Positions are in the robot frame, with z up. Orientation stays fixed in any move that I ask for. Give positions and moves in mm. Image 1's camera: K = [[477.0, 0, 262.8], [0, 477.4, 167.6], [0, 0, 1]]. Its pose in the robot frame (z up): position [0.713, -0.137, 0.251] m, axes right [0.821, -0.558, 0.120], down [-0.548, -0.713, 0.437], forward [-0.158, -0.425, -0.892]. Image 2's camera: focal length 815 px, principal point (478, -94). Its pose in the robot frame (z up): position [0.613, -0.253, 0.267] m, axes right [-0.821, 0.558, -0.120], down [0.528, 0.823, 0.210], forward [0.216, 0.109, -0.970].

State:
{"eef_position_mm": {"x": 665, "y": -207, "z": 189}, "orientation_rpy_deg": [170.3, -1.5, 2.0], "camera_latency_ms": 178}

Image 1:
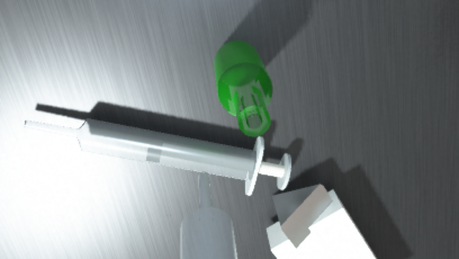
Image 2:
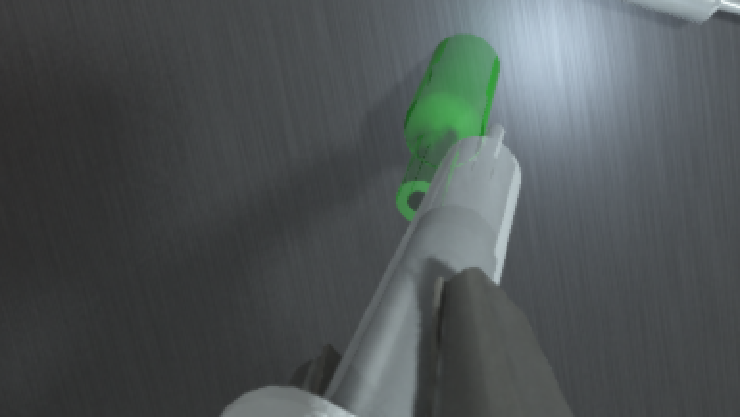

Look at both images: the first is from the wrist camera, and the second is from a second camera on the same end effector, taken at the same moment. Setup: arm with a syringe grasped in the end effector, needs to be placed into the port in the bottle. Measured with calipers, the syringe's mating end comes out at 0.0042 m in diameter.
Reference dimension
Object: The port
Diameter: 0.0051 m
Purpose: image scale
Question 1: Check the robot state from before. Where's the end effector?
{"x": 665, "y": -207, "z": 189}

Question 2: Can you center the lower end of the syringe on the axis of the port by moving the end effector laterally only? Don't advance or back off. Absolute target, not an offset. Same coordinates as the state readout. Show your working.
Now at {"x": 665, "y": -207, "z": 189}
Move by {"x": 24, "y": 5, "z": 0}
x: 665 + 24 = 689
y: -207 + 5 = -202
z: 189 + 0 = 189
Answer: {"x": 689, "y": -202, "z": 189}
